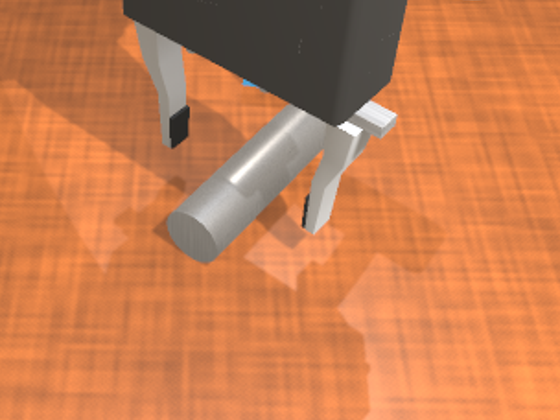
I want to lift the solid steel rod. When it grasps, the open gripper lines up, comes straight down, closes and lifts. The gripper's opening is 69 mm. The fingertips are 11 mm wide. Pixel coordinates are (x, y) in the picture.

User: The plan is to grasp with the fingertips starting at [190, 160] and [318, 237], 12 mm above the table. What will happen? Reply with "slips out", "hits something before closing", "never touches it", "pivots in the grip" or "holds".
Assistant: holds
